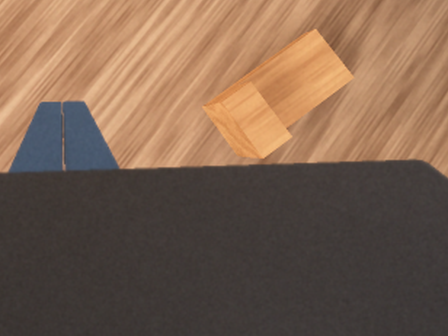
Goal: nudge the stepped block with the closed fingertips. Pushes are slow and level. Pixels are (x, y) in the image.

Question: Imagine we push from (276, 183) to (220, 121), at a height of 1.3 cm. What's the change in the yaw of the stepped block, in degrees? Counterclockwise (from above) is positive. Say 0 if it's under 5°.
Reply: -31
